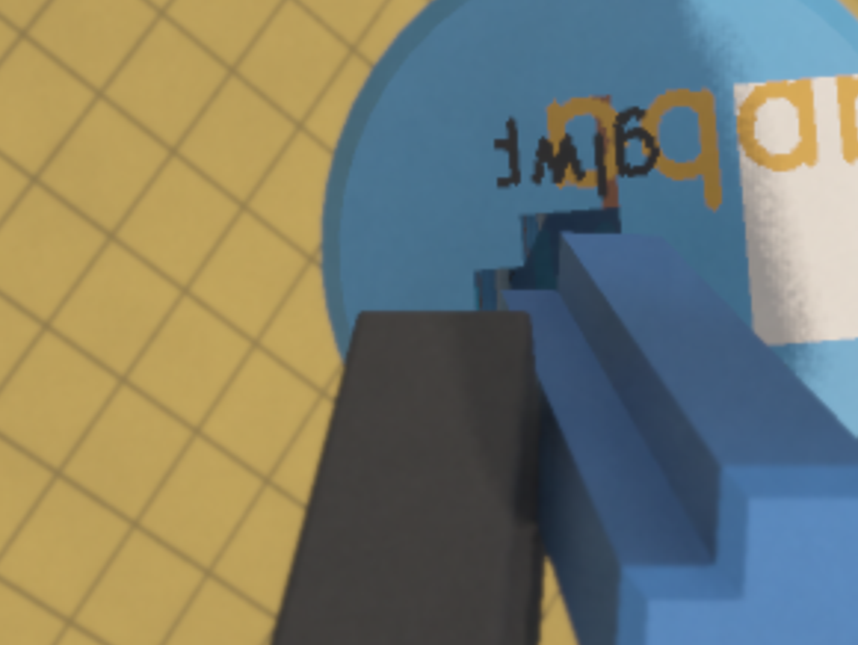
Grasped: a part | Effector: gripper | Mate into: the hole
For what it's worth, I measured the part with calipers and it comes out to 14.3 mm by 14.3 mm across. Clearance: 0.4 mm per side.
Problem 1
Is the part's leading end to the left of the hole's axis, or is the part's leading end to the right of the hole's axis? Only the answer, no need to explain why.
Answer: right

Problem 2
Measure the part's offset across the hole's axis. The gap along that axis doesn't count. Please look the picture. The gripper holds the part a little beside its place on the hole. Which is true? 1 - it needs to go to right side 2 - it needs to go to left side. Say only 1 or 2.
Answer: 2

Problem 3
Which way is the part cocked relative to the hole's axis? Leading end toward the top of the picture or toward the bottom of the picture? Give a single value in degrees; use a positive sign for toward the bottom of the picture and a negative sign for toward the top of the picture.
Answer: +0.8

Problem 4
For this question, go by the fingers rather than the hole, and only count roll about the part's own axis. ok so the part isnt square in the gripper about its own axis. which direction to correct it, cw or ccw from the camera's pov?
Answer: ccw

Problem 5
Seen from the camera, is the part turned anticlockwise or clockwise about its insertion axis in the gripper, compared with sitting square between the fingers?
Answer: Clockwise

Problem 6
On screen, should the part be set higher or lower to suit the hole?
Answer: lower

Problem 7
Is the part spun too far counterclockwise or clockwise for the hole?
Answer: Clockwise

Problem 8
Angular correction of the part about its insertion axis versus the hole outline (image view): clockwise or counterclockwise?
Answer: counterclockwise

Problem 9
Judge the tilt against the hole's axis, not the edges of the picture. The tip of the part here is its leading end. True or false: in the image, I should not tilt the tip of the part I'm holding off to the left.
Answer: True

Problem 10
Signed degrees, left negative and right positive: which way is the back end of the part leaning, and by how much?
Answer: +11.3°
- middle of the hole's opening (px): [577, 313]
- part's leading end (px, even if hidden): [602, 339]
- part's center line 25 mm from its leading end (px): [669, 448]
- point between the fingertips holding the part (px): [701, 421]
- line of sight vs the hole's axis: 13.8 degrees
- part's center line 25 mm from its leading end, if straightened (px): [577, 458]
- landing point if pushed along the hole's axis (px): [612, 292]
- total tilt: 11.4 degrees
